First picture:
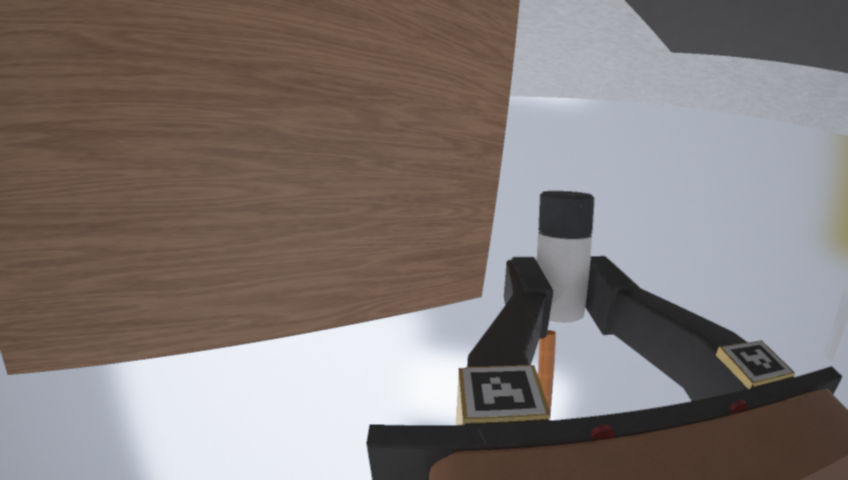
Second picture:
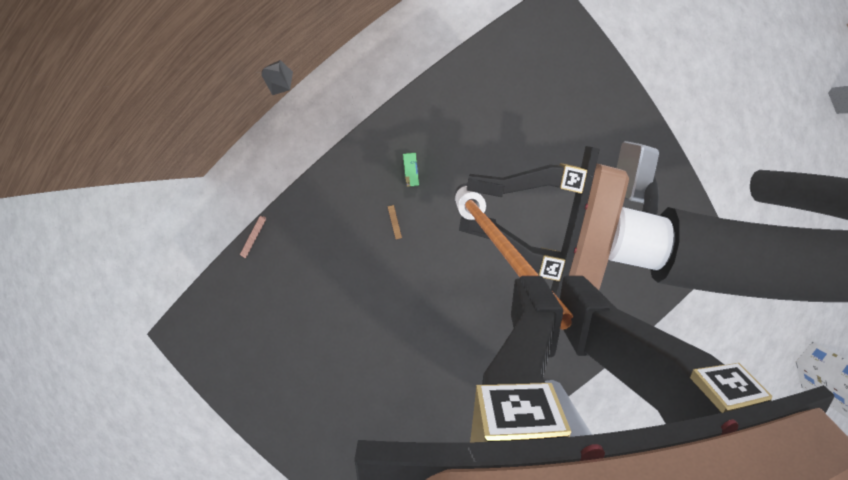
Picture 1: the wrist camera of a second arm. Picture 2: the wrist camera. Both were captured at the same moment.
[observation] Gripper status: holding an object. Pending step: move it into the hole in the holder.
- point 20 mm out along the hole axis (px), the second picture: [475, 212]
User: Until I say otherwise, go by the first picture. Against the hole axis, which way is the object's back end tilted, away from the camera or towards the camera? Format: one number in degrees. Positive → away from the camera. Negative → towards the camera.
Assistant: -6
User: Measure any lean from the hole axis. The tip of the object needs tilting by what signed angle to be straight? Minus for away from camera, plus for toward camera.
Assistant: +6°
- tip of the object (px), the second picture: [469, 204]
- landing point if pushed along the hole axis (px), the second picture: [468, 202]
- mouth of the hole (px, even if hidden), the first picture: [558, 313]
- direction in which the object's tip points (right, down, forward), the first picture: [-0.03, -1.00, -0.09]
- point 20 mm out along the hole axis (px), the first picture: [553, 359]
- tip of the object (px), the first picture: [547, 332]
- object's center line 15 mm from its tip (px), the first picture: [546, 367]
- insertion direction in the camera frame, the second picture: [-0.01, -0.29, 0.96]
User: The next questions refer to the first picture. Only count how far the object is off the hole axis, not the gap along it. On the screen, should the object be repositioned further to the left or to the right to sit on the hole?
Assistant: It should be repositioned further to the right.
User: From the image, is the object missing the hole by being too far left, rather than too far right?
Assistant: Yes
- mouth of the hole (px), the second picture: [472, 206]
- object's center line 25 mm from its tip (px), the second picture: [477, 214]
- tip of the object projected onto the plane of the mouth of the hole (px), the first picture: [550, 310]
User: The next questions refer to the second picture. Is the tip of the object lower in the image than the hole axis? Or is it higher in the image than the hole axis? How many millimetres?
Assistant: 3 mm higher
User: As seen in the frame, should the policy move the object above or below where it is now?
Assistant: Below
